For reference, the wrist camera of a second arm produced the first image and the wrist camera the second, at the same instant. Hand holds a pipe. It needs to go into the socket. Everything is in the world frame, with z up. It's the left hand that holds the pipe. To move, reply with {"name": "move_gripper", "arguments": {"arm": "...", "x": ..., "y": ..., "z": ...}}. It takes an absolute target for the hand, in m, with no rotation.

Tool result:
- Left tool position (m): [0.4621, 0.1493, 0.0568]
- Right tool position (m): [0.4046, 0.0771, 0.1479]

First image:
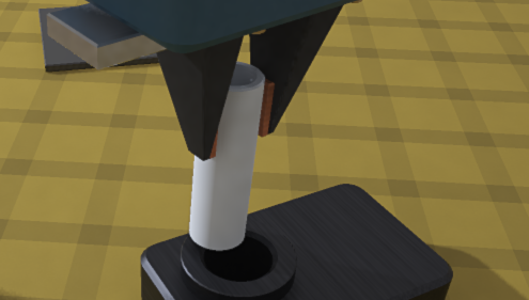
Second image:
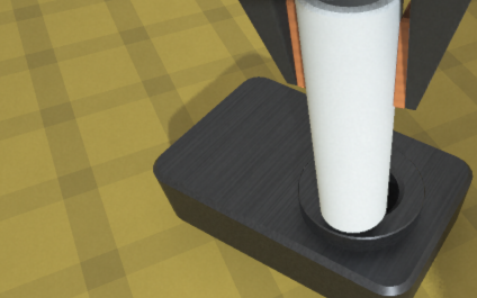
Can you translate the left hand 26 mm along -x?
{"name": "move_gripper", "arguments": {"arm": "left", "x": 0.4361, "y": 0.1493, "z": 0.0568}}
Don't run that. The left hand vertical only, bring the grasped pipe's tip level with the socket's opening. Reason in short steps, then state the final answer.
Now at [0.4621, 0.1493, 0.0568]
Move by [0.0000, 0.0000, -0.0030]
x: 0.4621 + 0.0000 = 0.4621
y: 0.1493 + 0.0000 = 0.1493
z: 0.0568 - 0.0030 = 0.0538
Final answer: {"name": "move_gripper", "arguments": {"arm": "left", "x": 0.4621, "y": 0.1493, "z": 0.0538}}
